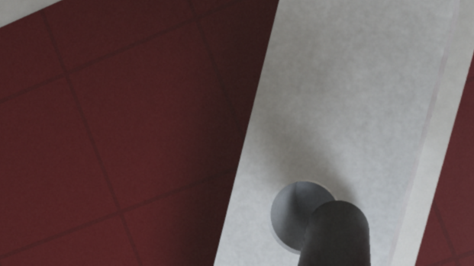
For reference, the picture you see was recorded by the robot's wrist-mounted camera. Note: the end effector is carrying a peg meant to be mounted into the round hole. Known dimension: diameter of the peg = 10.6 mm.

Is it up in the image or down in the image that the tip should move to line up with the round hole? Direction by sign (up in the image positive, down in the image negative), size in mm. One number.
0.3
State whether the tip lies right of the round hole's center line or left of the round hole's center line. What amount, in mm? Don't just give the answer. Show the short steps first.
Tip at (337, 231), round hole at (304, 217)
Gap along the axis ≈ 6.5 mm
Pushed straight in, it lands at (345, 221)
Its miss has a component of 40.6 px right
Scale that way ≈ 5.54 px/mm
Offset = 40.6 / 5.54 = 7.3 mm
So: 7.3 mm right
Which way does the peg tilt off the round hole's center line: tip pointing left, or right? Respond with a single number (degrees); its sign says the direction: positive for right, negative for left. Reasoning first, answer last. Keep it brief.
Tip at (337, 231)
10 mm back along its center line: (336, 248)
If it were straight, that would be at (325, 248)
The difference has a component of 10.3 px right
At about 6.27 px/mm, that's 10.3 / 6.27 = 1.6 mm
Its back end leans asin(1.6 / 10) = 9° that way, so its tip points left
So: -9
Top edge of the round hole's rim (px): (304, 181)
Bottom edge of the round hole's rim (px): (304, 252)
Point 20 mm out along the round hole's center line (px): (274, 249)
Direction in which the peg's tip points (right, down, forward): [0.04, -0.07, 1.00]
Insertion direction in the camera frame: [0.20, -0.06, 0.98]
